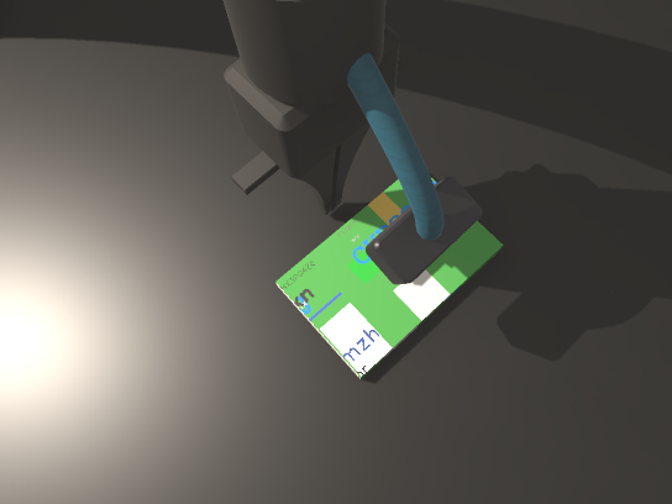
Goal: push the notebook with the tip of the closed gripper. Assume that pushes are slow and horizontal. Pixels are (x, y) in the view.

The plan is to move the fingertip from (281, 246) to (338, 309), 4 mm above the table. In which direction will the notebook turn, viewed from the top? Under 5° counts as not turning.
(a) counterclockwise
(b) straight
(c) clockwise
a
